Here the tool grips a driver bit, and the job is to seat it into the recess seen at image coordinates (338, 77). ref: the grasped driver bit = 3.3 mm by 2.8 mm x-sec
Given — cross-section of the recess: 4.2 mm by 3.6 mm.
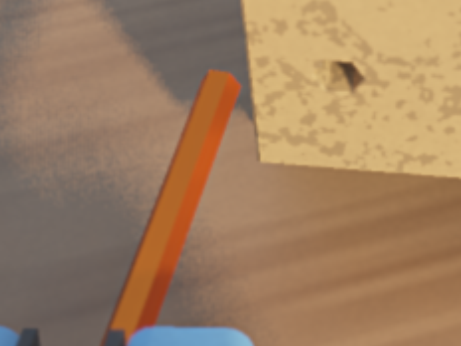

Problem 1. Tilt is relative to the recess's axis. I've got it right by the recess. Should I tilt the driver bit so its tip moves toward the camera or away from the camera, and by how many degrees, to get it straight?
Tip away from the camera, 3°
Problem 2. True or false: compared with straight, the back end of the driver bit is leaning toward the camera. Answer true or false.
false
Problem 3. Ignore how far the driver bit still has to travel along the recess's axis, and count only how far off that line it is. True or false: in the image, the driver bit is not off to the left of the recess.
False
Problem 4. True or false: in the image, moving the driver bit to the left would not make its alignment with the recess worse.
False
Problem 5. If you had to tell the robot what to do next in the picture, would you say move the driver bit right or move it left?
I'd say move it right.
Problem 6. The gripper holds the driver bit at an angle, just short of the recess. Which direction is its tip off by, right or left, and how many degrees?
Right, 6 degrees
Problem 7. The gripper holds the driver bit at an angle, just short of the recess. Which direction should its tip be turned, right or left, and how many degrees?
Left, 6 degrees
